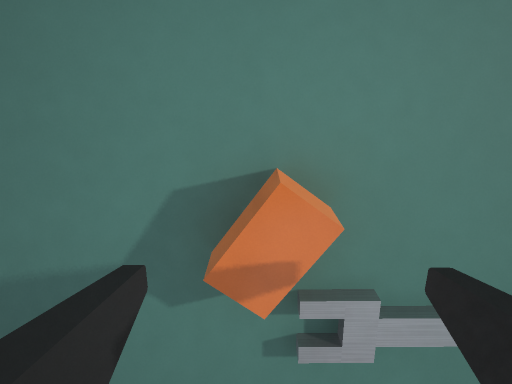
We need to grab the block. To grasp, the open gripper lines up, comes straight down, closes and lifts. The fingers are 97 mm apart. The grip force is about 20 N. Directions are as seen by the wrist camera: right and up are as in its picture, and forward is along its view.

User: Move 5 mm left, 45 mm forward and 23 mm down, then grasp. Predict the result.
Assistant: It slips out as the fingers close.

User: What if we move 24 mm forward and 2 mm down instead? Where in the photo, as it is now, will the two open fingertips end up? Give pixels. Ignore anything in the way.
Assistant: (166, 267) and (395, 269)
